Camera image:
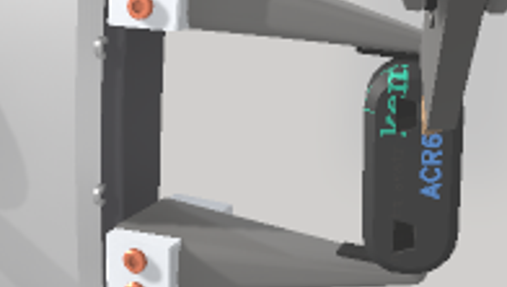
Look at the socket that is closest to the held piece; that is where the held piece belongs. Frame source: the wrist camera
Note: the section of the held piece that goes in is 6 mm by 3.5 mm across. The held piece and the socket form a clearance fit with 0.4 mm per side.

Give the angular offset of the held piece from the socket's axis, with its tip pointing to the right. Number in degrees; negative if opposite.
-1
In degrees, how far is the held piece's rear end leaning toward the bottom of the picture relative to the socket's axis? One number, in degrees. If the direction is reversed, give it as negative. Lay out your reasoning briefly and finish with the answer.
Tip at (431, 122)
30 mm back along its center line: (446, 38)
If it were straight, that would be at (442, 162)
The difference has a component of 117.0 px toward the top of the picture
At about 6.49 px/mm, that's 117.0 / 6.49 = 18.0 mm
Its rear end leans asin(18.0 / 30) = 37° that way, so its tip points toward the bottom of the picture
Answer: -37
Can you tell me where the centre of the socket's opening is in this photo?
(407, 115)
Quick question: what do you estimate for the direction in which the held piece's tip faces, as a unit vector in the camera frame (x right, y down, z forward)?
[-0.02, 0.35, 0.93]
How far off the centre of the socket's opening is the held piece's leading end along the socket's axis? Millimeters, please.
Hard to tell when looking along the axis: probably 0 to 6 mm. A look from the side would settle it.
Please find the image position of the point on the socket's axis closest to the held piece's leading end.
(408, 116)
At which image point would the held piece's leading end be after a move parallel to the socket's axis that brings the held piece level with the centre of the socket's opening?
(431, 120)
